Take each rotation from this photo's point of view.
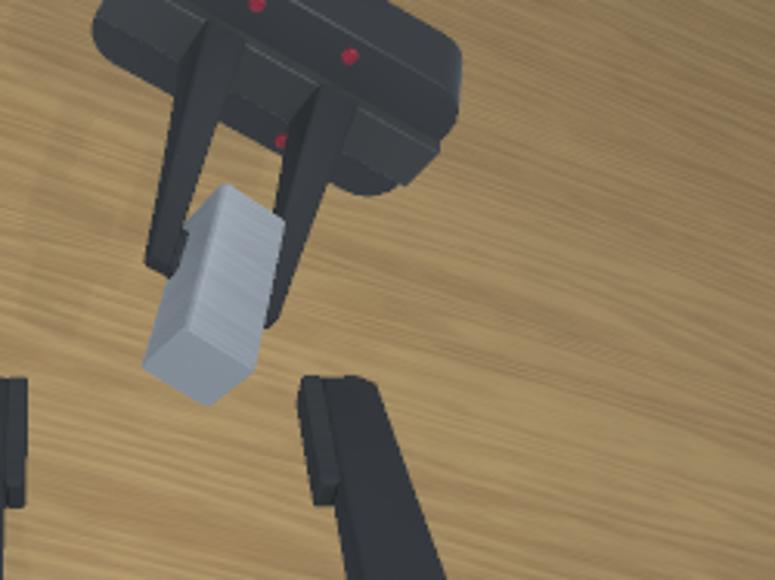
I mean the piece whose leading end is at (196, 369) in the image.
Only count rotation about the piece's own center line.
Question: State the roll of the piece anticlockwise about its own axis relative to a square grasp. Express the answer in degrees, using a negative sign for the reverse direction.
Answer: -6
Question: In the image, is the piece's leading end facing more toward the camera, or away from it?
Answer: toward
